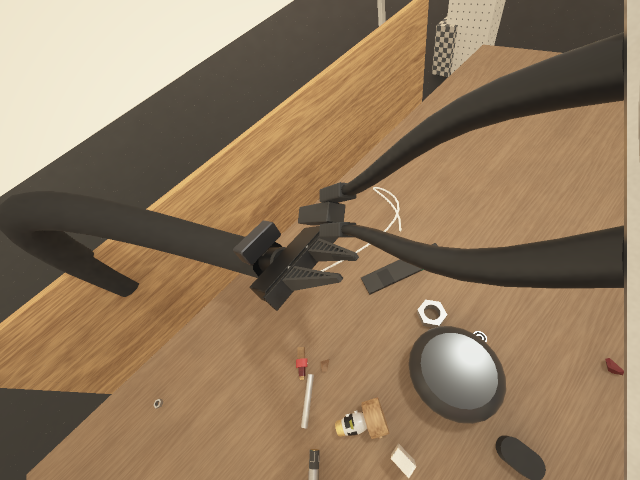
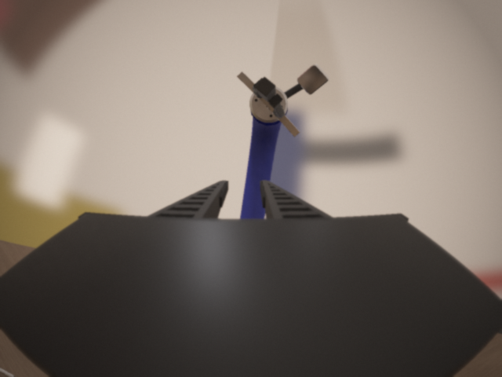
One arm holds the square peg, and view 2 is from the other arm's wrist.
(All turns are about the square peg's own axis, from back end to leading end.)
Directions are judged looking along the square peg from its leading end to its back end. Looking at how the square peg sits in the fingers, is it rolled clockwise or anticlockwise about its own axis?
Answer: anticlockwise
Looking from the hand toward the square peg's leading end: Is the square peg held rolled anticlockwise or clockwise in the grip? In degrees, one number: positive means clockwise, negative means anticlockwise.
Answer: 6
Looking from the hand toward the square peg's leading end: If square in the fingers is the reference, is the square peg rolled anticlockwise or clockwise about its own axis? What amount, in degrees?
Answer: clockwise, 6°
